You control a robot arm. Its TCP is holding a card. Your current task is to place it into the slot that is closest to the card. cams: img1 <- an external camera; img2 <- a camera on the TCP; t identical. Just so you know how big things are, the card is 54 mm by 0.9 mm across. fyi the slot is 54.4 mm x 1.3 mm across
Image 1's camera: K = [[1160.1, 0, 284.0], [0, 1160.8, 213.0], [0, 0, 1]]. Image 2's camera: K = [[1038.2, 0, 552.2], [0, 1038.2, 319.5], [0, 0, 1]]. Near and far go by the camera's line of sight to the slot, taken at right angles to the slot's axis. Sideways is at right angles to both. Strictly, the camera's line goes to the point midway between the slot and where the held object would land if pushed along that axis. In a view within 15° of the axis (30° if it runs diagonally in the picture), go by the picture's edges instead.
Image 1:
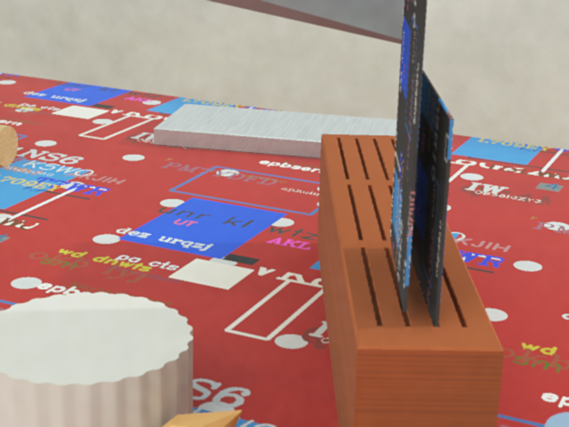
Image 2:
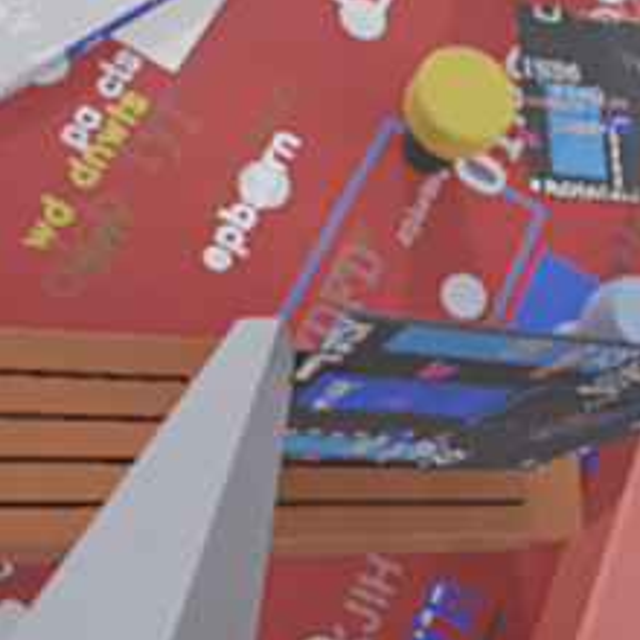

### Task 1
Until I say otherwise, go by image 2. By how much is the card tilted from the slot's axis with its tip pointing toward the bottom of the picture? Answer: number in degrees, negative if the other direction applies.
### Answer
0

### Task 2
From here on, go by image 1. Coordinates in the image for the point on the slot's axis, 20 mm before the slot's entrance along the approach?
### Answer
(401, 211)

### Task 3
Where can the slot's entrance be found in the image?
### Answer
(396, 283)

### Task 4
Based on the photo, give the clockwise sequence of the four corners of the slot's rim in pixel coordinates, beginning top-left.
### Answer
(384, 248), (389, 248), (410, 324), (405, 324)

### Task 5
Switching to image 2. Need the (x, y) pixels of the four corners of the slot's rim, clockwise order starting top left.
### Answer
(226, 458), (517, 461), (517, 468), (226, 465)

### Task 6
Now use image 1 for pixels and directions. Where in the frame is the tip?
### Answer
(397, 271)

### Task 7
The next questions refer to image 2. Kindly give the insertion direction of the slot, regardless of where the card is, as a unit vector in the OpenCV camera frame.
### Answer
[-0.41, 0.26, 0.88]

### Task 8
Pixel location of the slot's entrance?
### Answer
(380, 463)

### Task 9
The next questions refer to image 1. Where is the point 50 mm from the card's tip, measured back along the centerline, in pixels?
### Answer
(409, 84)

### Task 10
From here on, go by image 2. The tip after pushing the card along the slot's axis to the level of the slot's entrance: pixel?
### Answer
(380, 463)

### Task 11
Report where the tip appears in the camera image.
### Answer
(385, 460)

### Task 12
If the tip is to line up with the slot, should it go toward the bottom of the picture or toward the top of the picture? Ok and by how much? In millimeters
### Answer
down, 0.1 mm

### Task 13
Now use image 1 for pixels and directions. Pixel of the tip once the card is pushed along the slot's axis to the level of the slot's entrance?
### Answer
(396, 283)

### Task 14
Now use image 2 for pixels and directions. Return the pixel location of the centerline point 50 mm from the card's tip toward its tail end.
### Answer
(486, 407)

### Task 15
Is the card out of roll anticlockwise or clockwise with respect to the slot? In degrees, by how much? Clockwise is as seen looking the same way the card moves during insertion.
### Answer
clockwise, 2°

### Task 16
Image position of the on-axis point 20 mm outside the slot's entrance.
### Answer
(413, 446)
